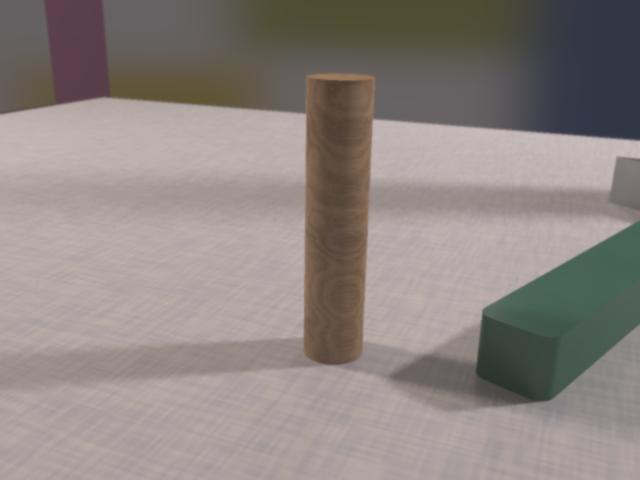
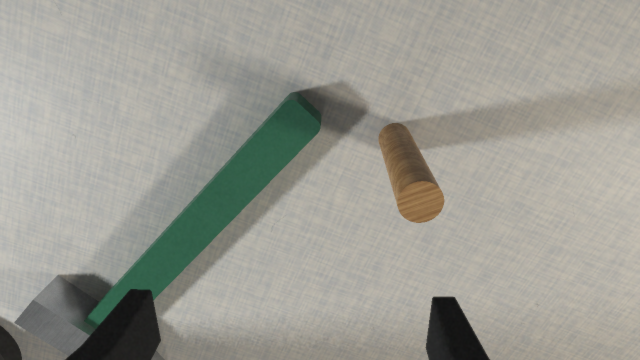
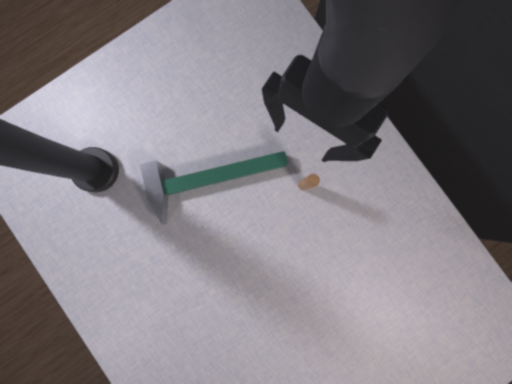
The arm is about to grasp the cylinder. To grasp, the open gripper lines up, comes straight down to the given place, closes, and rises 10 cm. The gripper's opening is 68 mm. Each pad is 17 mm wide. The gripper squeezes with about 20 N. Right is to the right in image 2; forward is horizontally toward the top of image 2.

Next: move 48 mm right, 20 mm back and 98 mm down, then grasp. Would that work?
No.

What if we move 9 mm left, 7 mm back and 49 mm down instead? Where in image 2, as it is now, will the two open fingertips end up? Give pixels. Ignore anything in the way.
[188, 240] and [375, 243]

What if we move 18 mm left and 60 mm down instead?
[171, 206] and [349, 209]

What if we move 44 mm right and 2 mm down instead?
[332, 314] and [606, 321]

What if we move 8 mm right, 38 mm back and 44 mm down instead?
[237, 316] and [417, 320]

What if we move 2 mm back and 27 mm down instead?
[190, 263] and [410, 268]

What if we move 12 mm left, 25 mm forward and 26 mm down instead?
[137, 184] and [375, 188]

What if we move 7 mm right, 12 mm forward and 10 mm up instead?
[160, 304] and [475, 312]
